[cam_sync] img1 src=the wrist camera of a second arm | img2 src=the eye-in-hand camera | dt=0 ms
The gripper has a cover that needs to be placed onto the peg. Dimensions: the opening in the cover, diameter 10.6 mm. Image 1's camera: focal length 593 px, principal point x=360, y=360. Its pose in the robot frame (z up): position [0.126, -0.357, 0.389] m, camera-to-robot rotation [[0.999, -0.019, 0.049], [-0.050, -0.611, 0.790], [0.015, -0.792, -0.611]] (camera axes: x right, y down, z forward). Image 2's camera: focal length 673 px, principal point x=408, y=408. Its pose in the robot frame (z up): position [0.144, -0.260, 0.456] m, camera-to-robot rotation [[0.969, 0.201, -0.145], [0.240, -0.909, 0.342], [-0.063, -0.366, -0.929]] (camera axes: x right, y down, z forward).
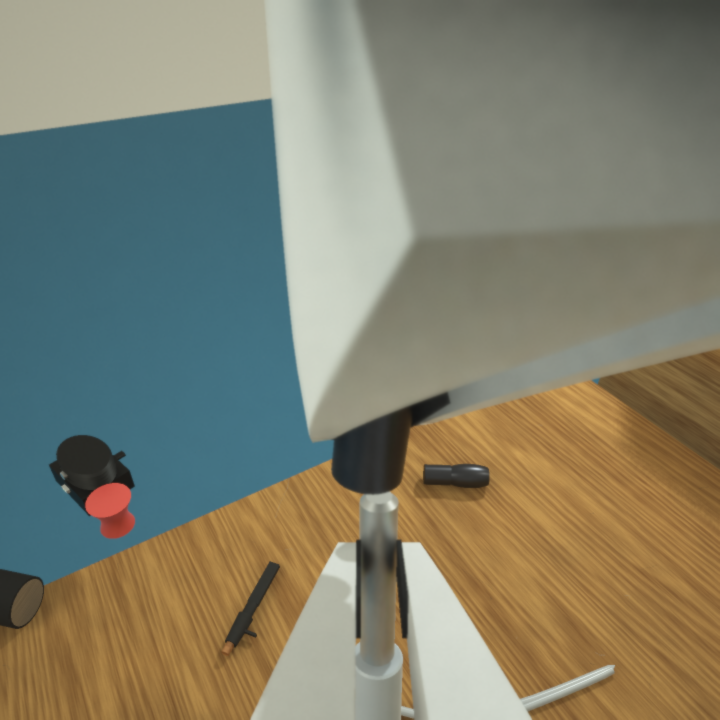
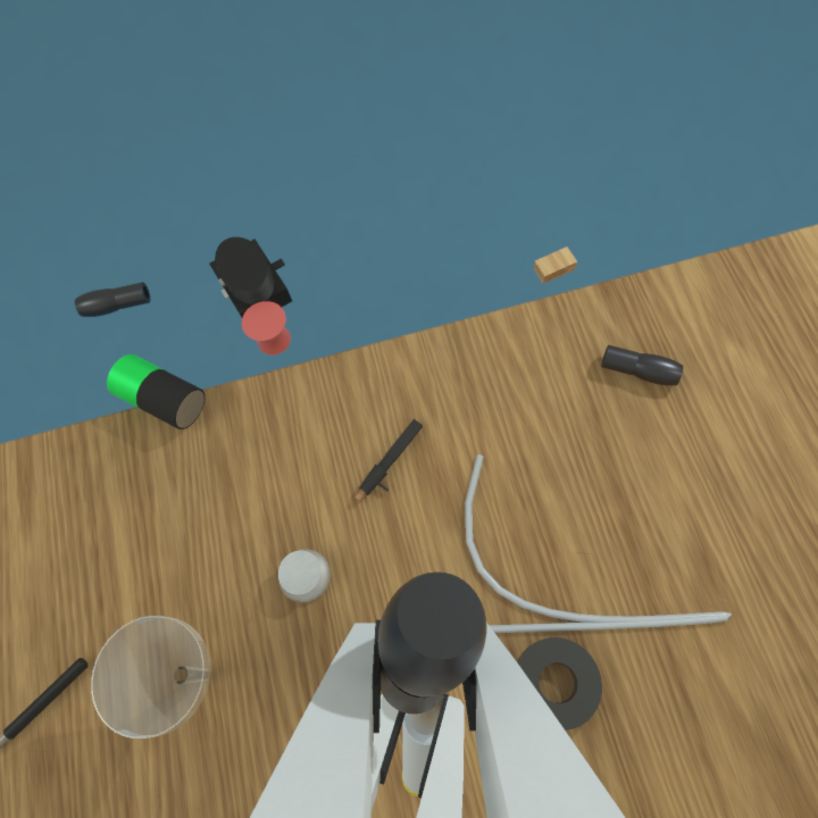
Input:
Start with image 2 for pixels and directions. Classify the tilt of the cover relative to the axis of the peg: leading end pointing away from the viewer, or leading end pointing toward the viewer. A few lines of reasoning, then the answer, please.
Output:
If it were straight, the cover would be seen about 16° from end-on
It's seen about 12° from end-on
Its rear end leans 16 - 12 = 4° toward the viewer, so its leading end points away from the viewer
Final answer: Away
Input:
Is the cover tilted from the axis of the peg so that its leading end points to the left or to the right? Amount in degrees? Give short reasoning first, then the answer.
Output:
Leading end at x=413, y=676
50 mm back along its center line: x=438, y=619
If it were straight, that would be at x=416, y=594
The difference has a component of 23.6 px to the right
At about 5.58 px/mm, that's 23.6 / 5.58 = 4.2 mm
Its rear end leans asin(4.2 / 50) = 5° that way, so its leading end points to the left
Final answer: Left, 5°
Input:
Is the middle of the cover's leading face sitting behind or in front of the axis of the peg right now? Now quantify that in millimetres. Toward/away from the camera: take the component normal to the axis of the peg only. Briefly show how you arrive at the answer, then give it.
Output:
Image 2: leading end at x=413, y=676, peg at x=431, y=668
Image 1: leading end at x=366, y=473, peg at x=379, y=496
Let g be the gap along the axis, d the offset away from image 2's camera, and s the offset to the right in image 2
s ≈ -4.4 mm
In image 2 it looks -2.3 mm out along the axis: 0.29 g + 0.96 d + 0.04 s = -2.3
In image 1 it looks 5.2 mm out along the axis: 0.83 g + 0.54 d + 0.14 s = 5.2
Solving: g = 10.5 mm, d = -5.4 mm
Final answer: In front, 5.4 mm
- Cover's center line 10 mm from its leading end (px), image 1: x=371, y=436
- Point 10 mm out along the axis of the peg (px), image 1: x=379, y=461
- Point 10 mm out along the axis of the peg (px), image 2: x=432, y=656
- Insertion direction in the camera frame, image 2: [-0.01, 0.61, 0.79]
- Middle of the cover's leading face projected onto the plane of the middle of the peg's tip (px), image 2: x=412, y=688
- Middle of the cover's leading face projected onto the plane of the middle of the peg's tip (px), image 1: x=366, y=510
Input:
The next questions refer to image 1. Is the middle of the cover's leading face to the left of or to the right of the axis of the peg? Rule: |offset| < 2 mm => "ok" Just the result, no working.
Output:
Left
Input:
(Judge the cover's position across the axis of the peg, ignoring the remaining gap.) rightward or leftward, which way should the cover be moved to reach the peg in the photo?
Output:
rightward
